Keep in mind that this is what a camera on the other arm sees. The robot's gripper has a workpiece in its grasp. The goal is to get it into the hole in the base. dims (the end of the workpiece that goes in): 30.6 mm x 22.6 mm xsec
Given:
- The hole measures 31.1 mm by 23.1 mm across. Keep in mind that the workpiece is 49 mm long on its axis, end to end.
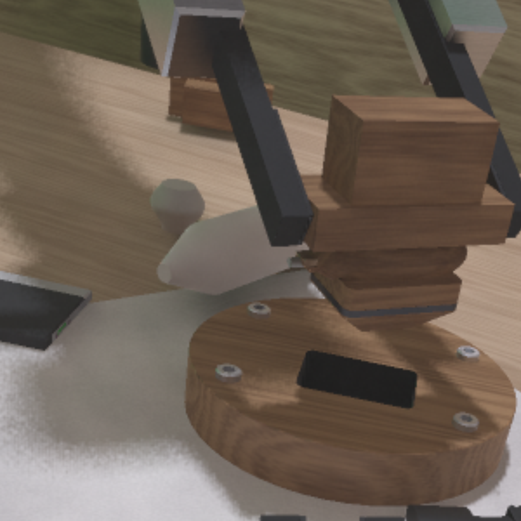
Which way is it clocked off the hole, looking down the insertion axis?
Counterclockwise

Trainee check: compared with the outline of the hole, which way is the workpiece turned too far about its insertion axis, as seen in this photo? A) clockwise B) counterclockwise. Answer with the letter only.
B

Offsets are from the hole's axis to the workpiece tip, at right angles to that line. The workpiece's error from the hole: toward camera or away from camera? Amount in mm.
Toward camera, 6.7 mm.

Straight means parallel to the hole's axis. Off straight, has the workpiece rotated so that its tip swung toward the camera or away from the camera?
Away from the camera

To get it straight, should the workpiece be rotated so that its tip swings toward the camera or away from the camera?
Toward the camera

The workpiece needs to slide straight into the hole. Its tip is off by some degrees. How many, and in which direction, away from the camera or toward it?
3 degrees, away from the camera.

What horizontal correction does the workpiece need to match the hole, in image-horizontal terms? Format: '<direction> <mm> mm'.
left 2.0 mm

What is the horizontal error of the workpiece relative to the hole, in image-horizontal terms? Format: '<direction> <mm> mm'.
right 2.0 mm
